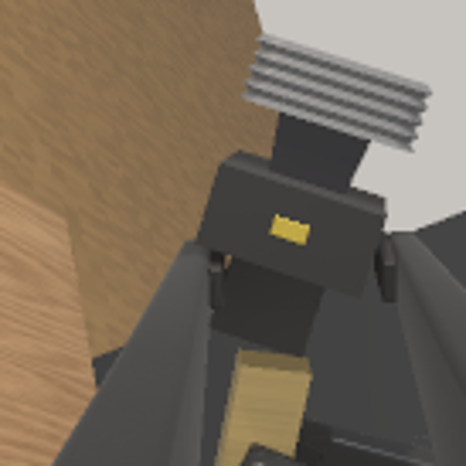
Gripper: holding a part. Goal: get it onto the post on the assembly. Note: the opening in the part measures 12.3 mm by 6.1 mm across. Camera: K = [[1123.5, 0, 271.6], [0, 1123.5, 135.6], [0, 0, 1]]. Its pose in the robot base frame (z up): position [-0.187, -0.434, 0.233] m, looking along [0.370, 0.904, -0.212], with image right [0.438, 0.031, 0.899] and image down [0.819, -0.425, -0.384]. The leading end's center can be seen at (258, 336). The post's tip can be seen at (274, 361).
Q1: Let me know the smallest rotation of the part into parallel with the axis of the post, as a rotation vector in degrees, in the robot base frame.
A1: [5, -7, 9]
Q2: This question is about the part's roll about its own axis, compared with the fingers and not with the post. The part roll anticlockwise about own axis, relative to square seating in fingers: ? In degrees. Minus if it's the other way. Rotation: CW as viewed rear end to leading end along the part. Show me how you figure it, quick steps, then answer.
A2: Across its leading end, its midline runs from (212, 320) to (304, 351)
Square in the fingers, that would run from (212, 322) to (304, 350)
So it's rolled about 6° clockwise
Answer: -6
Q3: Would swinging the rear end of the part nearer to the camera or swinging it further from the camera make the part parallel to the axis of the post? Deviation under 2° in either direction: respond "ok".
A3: Nearer
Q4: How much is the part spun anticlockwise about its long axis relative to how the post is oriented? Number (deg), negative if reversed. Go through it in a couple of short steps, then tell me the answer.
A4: Across its leading end, its midline runs from (212, 320) to (304, 351)
Matched to the post, that would run from (212, 324) to (303, 348)
So it's rolled about 15° clockwise
Answer: -15
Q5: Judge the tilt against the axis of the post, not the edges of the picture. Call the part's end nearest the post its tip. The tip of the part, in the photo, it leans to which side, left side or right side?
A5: left
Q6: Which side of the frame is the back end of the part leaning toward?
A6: Right
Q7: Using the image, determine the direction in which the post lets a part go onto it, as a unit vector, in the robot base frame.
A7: [0.79, -0.16, -0.59]
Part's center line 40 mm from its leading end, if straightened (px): (304, 110)
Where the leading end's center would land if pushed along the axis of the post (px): (254, 352)
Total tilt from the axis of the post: 12°
